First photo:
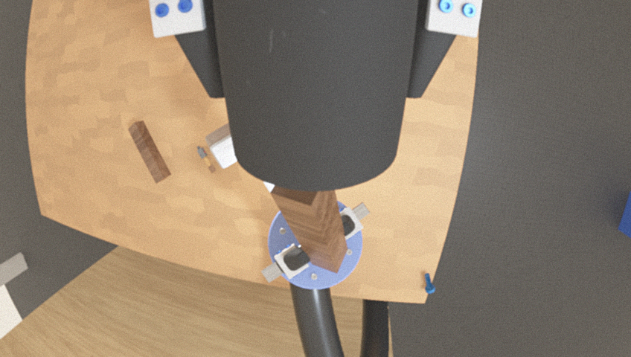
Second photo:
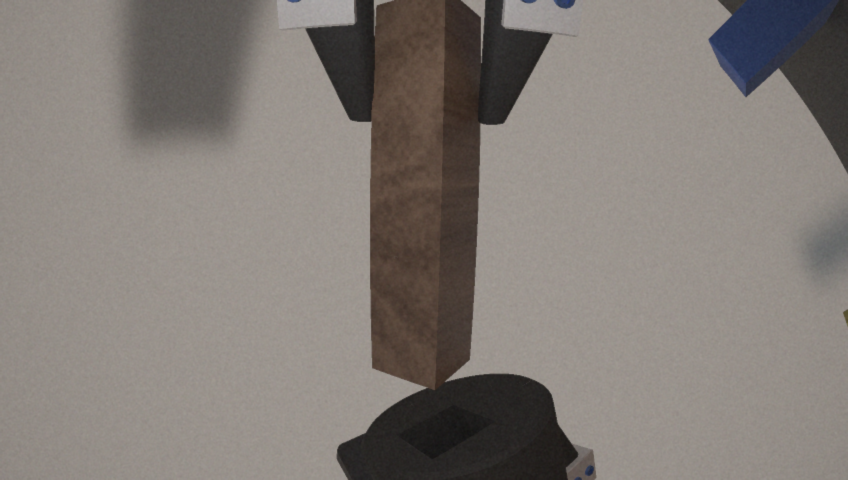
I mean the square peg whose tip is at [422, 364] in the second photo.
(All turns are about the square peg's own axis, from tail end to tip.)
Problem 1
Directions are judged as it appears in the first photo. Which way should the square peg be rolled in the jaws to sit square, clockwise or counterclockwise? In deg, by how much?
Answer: clockwise, 31.7°

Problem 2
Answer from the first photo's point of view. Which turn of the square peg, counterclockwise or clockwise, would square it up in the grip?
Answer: clockwise

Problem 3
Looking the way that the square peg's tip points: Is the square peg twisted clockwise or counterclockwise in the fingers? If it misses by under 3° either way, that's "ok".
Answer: clockwise

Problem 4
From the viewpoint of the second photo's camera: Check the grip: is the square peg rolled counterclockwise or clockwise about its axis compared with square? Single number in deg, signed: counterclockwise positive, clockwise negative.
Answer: -31.7
